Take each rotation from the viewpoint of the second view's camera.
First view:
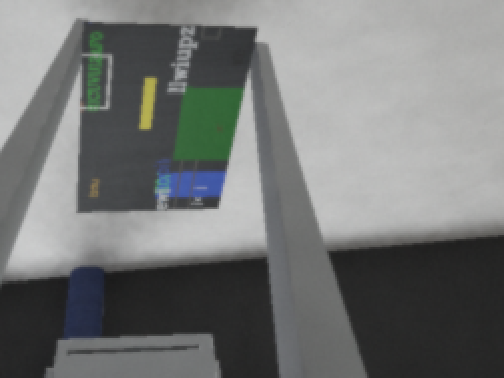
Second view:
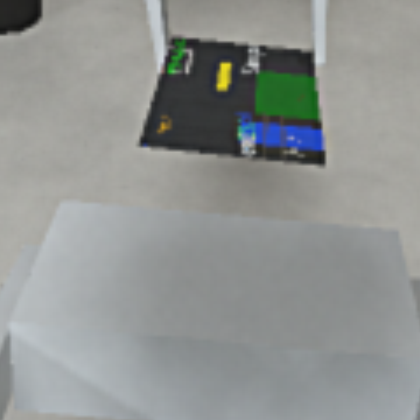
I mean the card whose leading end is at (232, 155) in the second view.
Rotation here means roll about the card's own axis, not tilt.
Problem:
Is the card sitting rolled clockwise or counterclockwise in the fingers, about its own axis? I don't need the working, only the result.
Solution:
clockwise
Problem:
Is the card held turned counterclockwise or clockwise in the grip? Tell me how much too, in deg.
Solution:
clockwise, 9.5°
